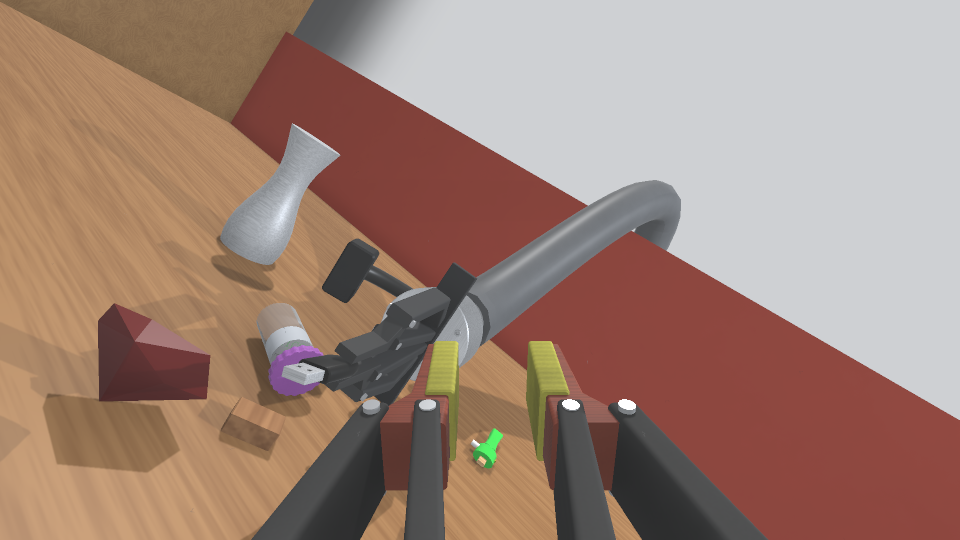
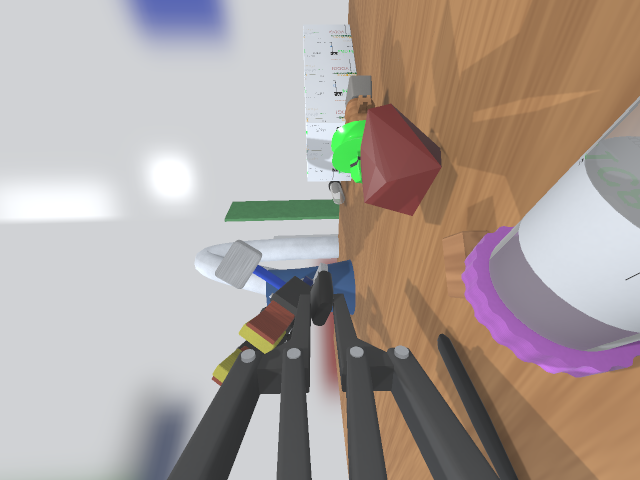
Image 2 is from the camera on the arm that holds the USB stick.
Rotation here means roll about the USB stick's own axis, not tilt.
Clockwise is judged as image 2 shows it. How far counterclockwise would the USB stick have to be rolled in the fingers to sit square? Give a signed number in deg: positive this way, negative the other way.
21
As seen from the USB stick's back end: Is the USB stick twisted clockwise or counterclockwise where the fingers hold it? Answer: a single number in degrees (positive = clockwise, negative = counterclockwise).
21
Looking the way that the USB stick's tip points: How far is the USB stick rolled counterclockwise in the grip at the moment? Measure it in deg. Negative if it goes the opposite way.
-21
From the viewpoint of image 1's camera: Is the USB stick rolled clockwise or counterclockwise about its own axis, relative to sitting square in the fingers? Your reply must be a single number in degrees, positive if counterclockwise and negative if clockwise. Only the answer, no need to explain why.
21
